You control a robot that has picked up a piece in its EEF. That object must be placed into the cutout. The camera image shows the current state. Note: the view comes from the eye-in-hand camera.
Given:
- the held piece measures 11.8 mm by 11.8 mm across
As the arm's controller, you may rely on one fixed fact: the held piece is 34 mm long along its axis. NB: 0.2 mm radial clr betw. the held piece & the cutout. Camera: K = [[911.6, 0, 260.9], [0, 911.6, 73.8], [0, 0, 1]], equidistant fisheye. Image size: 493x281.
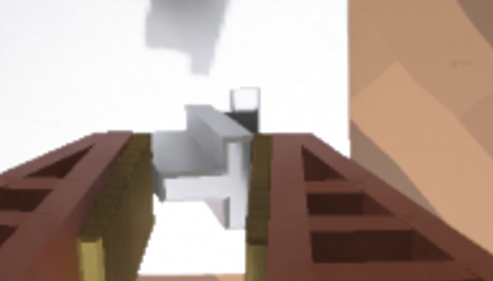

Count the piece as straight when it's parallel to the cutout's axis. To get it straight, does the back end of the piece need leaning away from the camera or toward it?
Away from the camera
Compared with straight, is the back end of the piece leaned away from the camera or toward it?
Toward the camera
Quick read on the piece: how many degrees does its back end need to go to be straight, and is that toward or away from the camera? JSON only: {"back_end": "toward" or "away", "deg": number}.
{"back_end": "away", "deg": 11.3}
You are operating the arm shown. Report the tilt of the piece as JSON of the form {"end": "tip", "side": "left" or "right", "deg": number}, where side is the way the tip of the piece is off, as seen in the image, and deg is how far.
{"end": "tip", "side": "left", "deg": 11.3}
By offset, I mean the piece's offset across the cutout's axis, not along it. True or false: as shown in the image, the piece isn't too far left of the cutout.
False
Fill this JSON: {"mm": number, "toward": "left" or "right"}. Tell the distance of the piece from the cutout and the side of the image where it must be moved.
{"mm": 7, "toward": "right"}
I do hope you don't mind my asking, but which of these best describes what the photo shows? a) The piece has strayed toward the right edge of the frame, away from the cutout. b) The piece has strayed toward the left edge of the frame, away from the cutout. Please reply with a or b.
b
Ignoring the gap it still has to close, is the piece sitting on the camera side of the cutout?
Yes
